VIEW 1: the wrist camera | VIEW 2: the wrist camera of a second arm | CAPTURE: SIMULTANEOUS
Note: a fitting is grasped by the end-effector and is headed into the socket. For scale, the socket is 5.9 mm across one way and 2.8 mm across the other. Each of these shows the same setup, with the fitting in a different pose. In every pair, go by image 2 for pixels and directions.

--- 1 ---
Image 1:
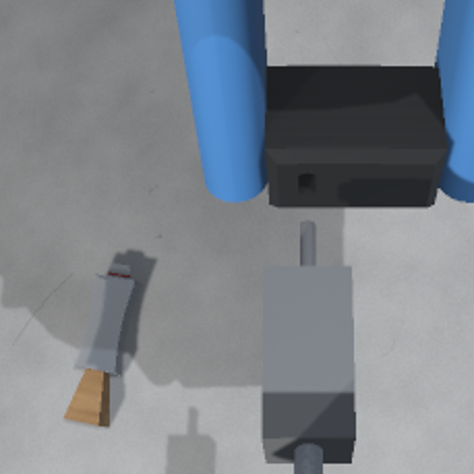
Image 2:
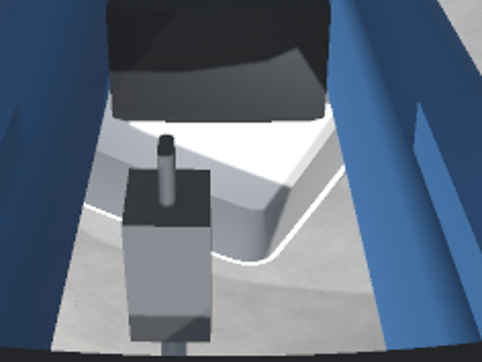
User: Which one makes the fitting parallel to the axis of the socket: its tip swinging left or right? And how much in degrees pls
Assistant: 0°

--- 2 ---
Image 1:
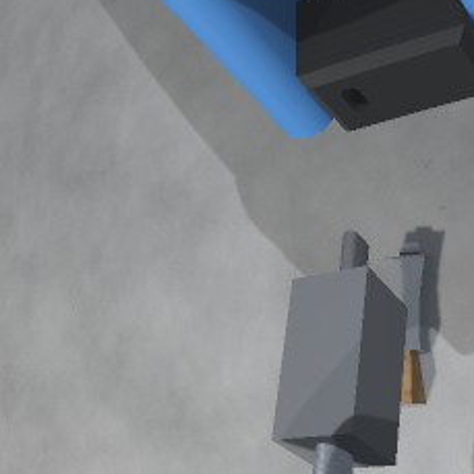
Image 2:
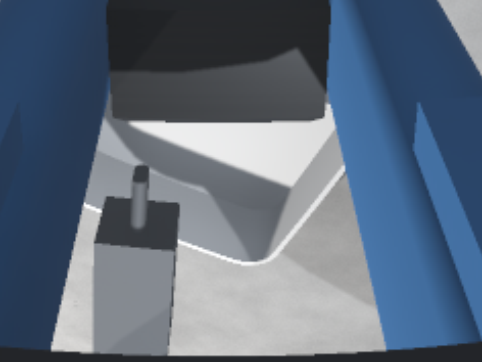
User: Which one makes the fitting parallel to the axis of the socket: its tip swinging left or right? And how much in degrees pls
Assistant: Left, 5°

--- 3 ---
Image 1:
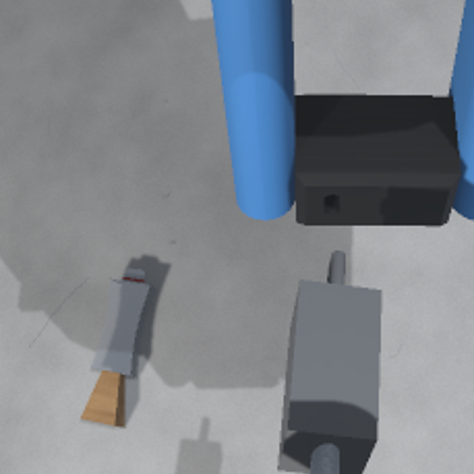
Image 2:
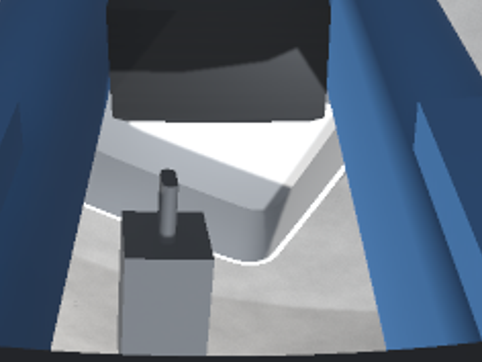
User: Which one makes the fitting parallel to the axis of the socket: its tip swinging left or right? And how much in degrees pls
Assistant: Left, 5°

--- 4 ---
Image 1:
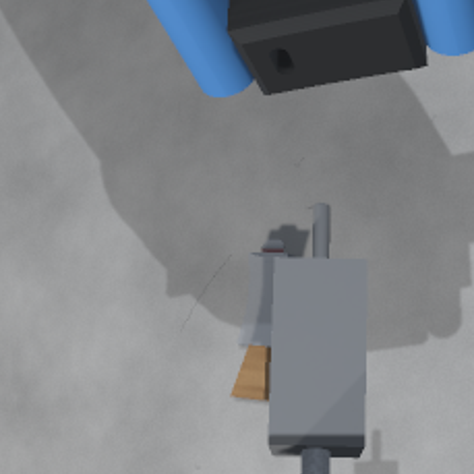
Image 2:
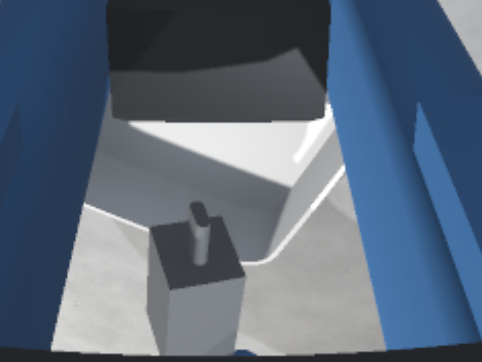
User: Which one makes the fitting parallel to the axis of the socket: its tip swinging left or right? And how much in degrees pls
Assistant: Left, 4°

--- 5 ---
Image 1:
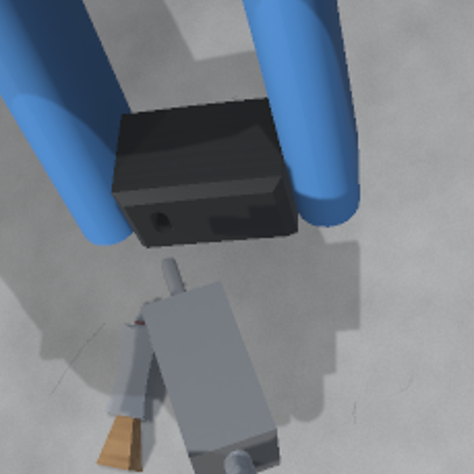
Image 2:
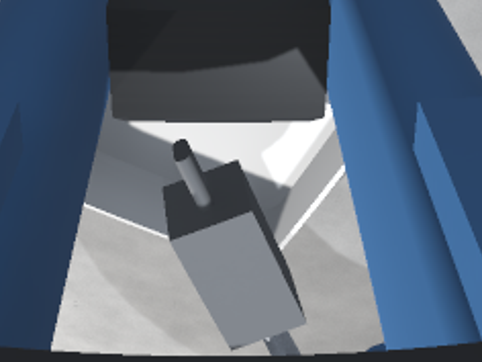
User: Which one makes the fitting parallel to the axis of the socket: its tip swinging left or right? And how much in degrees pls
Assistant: Right, 20°
